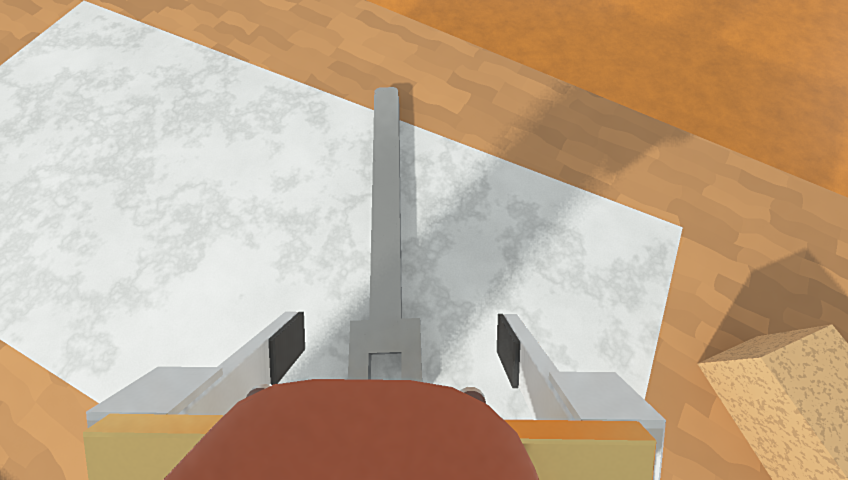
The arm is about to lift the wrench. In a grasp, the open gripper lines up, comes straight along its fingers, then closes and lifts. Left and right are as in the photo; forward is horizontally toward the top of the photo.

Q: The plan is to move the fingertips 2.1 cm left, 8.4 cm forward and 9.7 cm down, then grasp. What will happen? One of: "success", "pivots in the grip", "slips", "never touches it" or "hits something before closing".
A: success

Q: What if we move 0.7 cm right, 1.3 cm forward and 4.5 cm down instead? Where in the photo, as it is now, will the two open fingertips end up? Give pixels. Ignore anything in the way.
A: [351, 317] and [492, 318]

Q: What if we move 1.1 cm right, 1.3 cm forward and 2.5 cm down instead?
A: [351, 309] and [508, 311]

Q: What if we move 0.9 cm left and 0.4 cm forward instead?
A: [282, 318] and [471, 320]

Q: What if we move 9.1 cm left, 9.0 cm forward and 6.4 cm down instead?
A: [211, 201] and [322, 202]

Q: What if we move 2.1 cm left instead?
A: [247, 330] and [438, 332]

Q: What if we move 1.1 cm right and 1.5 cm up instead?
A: [323, 323] and [538, 326]
